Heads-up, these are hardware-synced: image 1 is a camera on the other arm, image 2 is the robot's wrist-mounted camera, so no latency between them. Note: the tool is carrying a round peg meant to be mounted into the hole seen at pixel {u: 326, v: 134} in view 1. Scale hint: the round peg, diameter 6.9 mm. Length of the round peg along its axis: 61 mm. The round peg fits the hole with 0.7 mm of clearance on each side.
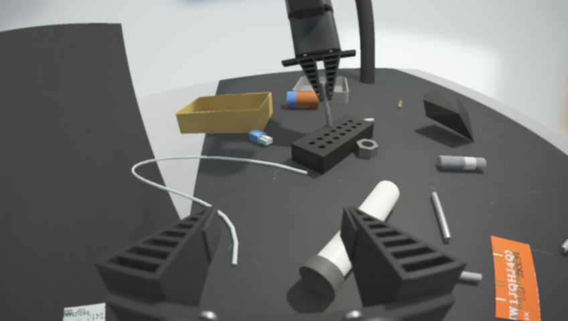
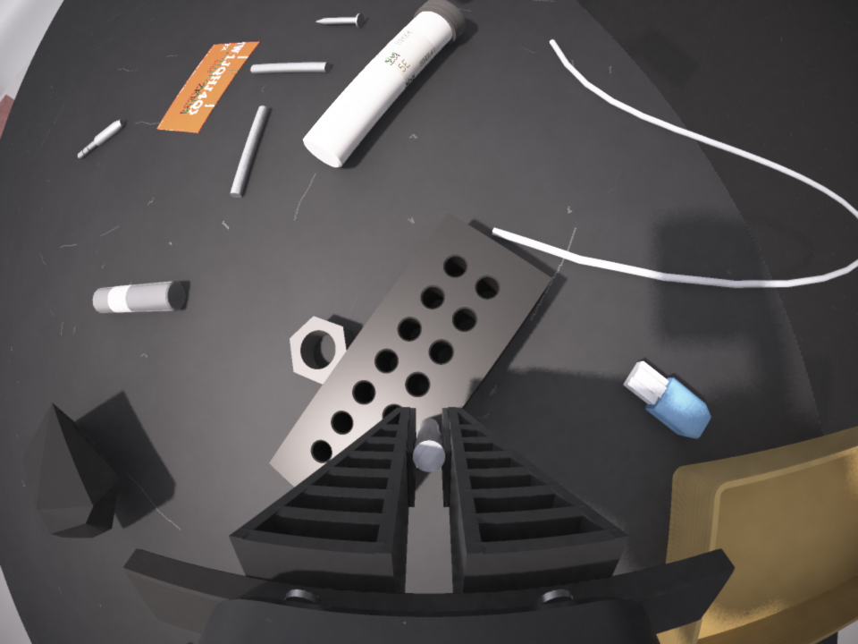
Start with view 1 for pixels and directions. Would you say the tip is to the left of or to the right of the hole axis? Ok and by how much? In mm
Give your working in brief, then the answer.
Tip at [329, 125], hole at [326, 134]
Gap along the axis ≈ 0.7 mm
Pushed straight in, it lands at [329, 125]
Its miss has a component of 2.8 px right
Scale that way ≈ 0.75 px/mm
Offset = 2.8 / 0.75 = 3.7 mm
=> Right, 3.7 mm
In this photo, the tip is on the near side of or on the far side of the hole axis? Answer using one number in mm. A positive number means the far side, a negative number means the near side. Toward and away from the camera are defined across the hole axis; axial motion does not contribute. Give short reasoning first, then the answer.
Tip at [329, 125], hole at [326, 134]
Gap along the axis ≈ 0.7 mm
Pushed straight in, it lands at [329, 125]
Its miss has a component of 8.6 px to the far side
Scale that way ≈ 0.31 px/mm
Offset = 8.6 / 0.31 = 27.7 mm
=> 27.7
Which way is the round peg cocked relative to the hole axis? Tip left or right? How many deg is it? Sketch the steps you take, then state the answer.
Tip at [329, 125]
50 mm back along its center line: [324, 90]
If it were straight, that would be at [330, 90]
The difference has a component of 6.0 px left
At about 0.77 px/mm, that's 6.0 / 0.77 = 7.8 mm
Its back end leans asin(7.8 / 50) = 9° that way, so its tip points right
=> Right, 9°
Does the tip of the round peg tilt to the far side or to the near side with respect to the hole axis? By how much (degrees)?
Near side, 1°
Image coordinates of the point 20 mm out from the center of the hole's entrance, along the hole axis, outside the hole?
[326, 119]
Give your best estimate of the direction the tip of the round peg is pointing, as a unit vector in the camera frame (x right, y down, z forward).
[0.22, 0.85, 0.47]
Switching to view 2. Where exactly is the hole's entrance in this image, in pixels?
[441, 351]
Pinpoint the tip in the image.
[428, 427]
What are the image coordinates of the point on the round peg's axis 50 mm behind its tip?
[428, 448]
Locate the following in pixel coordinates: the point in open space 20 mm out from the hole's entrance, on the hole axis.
[433, 345]
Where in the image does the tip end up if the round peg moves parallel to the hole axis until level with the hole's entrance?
[429, 427]
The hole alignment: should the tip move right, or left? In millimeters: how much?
Right, 4.4 mm
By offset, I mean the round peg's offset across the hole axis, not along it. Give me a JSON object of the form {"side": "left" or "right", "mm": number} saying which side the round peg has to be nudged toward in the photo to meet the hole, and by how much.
{"side": "right", "mm": 4.4}
